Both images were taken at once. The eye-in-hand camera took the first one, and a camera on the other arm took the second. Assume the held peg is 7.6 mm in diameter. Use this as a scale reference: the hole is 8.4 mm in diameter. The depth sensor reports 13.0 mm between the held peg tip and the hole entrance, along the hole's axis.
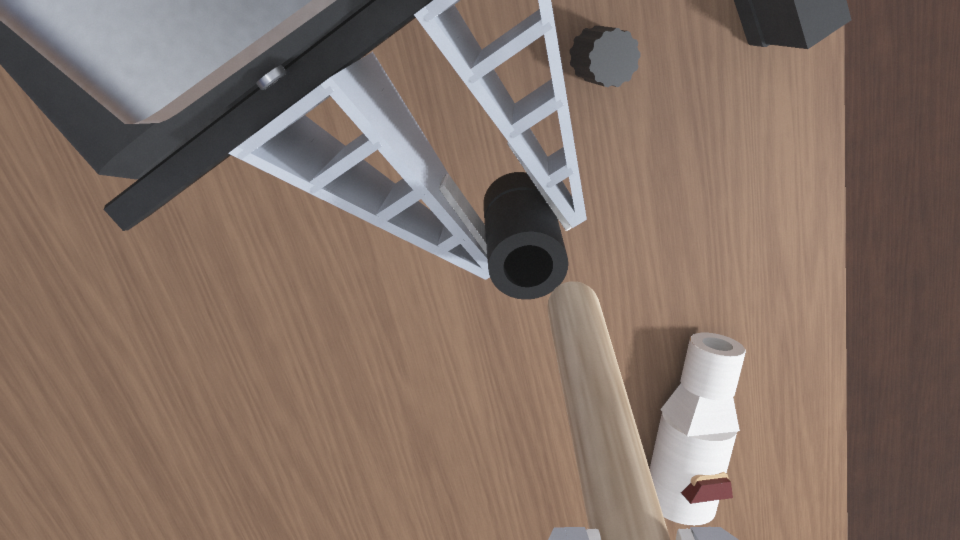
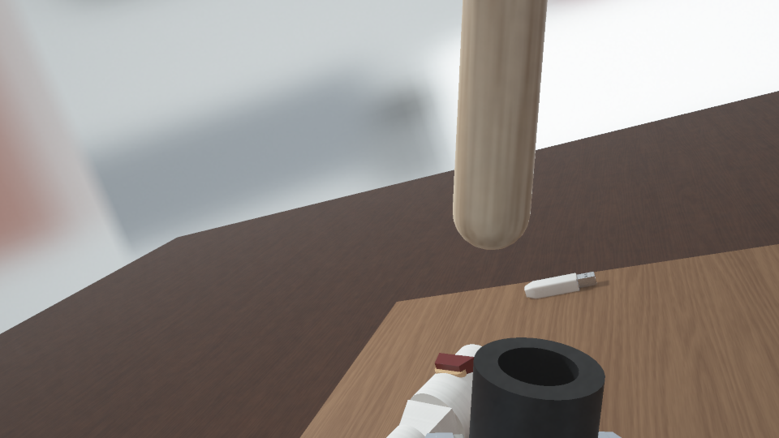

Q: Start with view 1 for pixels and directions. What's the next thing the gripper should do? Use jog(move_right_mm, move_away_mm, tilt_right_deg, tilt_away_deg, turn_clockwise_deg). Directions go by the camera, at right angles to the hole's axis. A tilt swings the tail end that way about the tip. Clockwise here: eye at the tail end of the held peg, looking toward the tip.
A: jog(-5.6, 2.3, 0, 0, 0)
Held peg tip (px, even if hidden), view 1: (569, 292)
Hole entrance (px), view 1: (528, 266)
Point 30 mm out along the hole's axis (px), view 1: (548, 387)
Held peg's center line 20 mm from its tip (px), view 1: (591, 382)
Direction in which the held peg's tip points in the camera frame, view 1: [-0.03, -0.53, 0.85]
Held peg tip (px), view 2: (488, 247)
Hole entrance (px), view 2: (537, 365)
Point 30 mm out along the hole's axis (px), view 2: (563, 74)
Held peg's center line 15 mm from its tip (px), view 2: (498, 95)
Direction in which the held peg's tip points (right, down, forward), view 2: [-0.02, 0.97, 0.24]
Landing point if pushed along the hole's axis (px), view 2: (481, 365)
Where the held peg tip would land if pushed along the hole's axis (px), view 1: (559, 248)

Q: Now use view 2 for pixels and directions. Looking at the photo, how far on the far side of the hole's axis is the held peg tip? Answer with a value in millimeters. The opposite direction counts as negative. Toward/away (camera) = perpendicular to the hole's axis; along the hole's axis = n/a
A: -1.6

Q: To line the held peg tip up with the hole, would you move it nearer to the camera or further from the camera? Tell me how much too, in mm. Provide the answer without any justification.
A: 1.6 mm further
